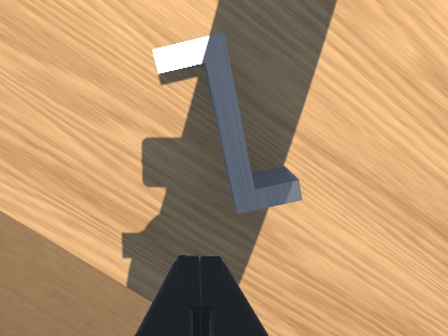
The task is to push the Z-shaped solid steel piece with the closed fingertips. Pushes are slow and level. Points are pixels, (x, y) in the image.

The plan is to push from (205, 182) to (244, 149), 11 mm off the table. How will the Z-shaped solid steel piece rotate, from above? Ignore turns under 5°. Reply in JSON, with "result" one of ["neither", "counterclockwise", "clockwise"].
{"result": "counterclockwise"}
